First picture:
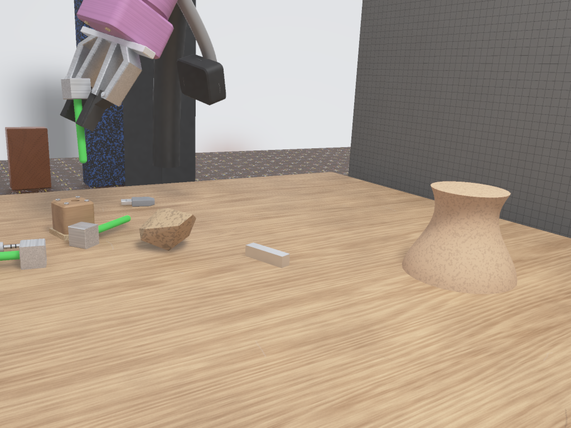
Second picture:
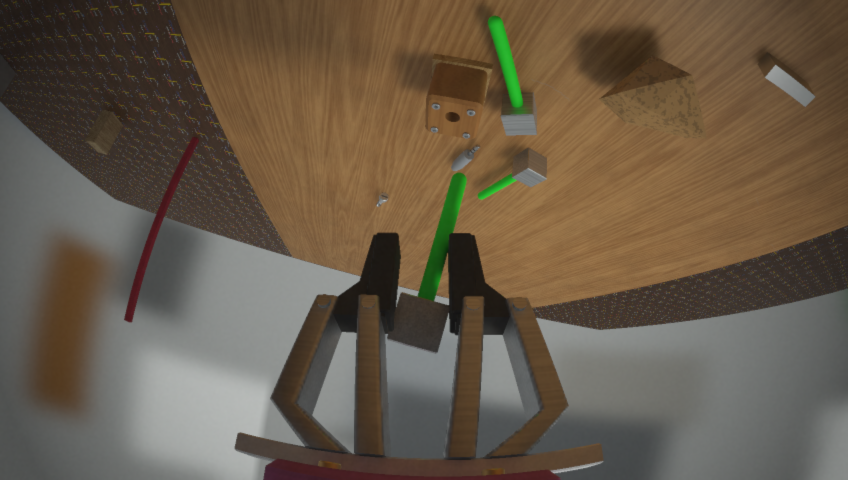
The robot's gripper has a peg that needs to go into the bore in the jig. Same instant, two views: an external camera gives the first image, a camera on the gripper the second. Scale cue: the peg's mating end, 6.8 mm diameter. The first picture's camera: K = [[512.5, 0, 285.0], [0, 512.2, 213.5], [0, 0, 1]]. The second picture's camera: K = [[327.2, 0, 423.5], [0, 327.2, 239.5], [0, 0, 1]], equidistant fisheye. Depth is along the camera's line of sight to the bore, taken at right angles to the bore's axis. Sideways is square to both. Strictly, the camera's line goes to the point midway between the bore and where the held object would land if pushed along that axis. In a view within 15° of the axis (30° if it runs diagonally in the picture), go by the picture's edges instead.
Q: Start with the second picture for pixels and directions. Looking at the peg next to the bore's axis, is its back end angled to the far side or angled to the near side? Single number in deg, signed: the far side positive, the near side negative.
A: 0
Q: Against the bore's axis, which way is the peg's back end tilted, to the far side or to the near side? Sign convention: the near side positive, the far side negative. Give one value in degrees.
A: 0
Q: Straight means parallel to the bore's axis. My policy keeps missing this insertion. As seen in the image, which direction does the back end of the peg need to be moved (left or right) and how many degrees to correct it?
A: Right, 4 degrees
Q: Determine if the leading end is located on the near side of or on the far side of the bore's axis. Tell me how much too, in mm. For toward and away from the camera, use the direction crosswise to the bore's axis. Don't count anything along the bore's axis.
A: Near side, 6 mm
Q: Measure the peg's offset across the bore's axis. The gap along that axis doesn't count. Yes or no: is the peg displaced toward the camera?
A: Yes
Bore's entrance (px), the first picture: (75, 200)
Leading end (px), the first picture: (83, 163)
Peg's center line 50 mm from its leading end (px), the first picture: (78, 107)
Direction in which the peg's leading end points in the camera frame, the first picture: [0.01, 0.98, 0.21]
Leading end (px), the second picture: (460, 173)
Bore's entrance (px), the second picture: (452, 117)
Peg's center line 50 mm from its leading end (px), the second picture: (430, 283)
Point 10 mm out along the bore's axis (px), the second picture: (449, 131)
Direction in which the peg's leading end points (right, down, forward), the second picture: [0.27, -0.91, 0.31]
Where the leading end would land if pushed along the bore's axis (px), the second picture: (471, 113)
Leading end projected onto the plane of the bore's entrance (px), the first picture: (85, 201)
